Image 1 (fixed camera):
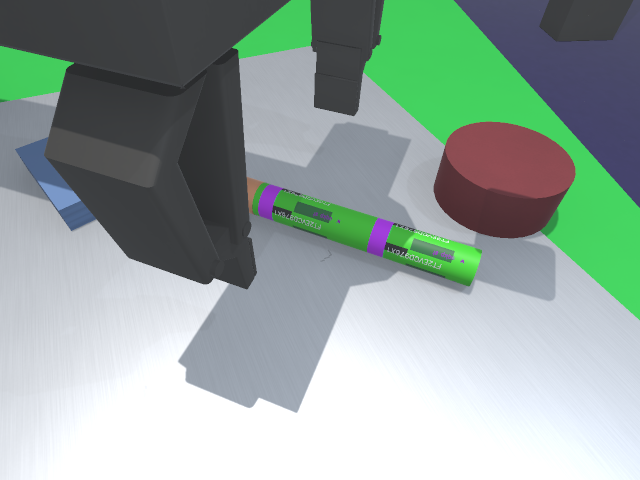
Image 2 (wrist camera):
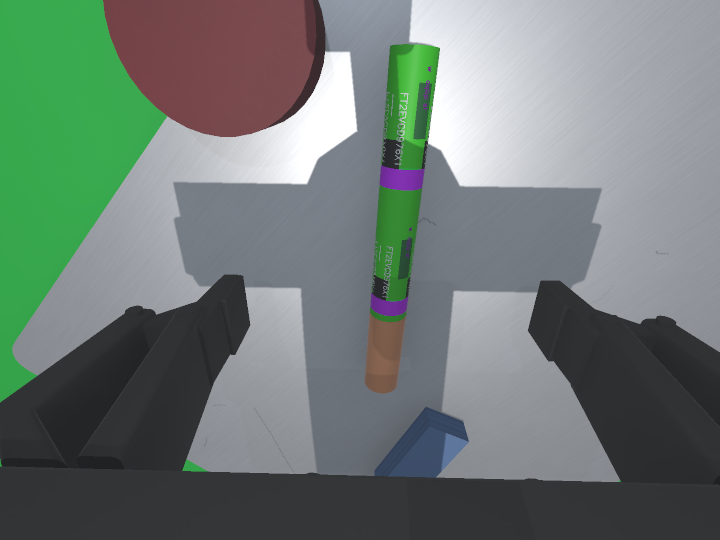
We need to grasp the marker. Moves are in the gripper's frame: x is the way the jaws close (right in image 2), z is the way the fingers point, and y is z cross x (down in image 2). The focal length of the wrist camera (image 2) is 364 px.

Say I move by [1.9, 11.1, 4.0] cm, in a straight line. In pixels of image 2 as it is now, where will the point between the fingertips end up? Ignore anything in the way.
[408, 427]

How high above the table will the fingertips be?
-1.3 cm

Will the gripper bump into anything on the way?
Yes
